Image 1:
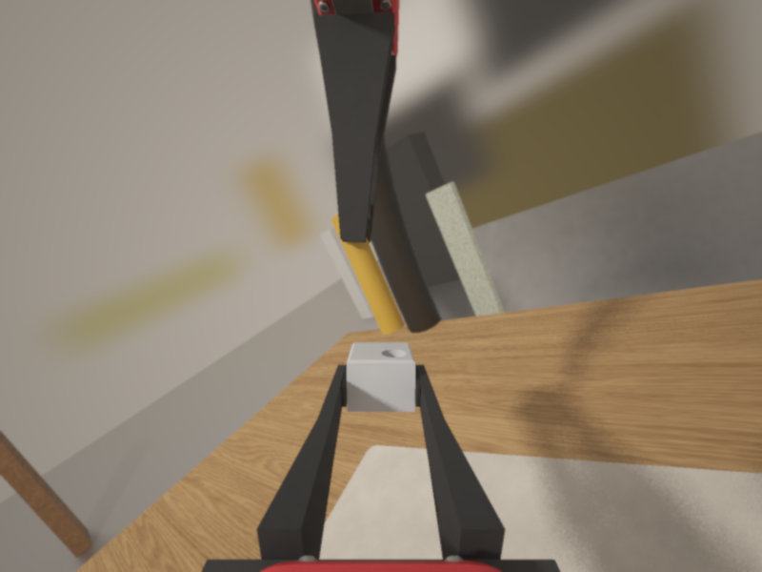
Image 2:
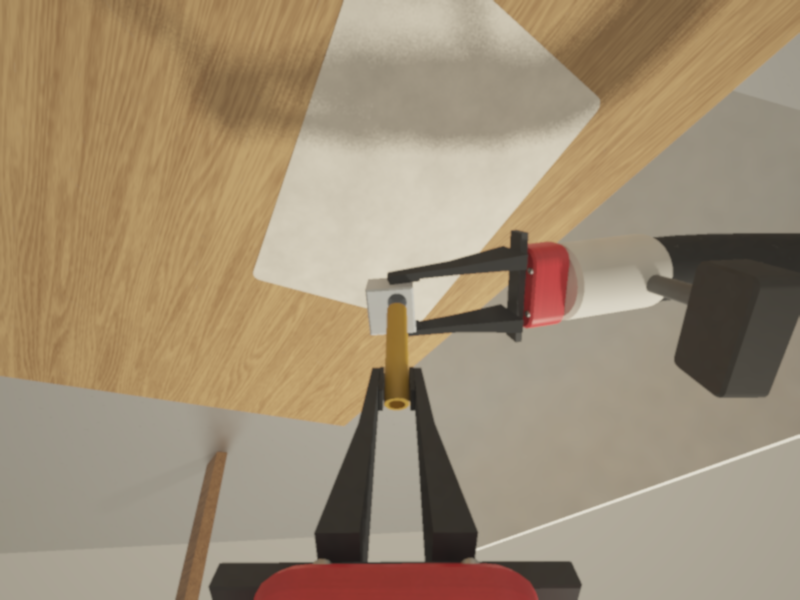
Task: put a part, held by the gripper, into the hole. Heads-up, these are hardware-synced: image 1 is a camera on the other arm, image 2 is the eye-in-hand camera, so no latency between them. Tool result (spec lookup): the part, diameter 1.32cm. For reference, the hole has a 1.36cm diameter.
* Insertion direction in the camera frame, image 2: [-0.01, -0.35, 0.94]
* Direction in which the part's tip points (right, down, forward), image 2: [0.00, -0.70, 0.71]
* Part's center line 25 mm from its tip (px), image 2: (396, 340)
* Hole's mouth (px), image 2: (397, 302)
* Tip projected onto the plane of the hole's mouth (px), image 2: (396, 302)
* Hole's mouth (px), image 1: (393, 353)

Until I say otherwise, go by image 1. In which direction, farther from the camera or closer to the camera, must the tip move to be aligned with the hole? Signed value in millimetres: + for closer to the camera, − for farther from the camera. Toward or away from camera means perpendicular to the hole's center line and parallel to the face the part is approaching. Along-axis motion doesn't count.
0.0
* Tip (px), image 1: (393, 328)
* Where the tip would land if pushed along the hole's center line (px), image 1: (393, 353)
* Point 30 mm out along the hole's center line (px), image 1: (394, 298)
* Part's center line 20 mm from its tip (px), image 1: (378, 294)
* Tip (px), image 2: (396, 310)

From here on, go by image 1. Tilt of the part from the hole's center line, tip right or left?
Right

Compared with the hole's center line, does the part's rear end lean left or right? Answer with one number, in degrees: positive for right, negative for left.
-24
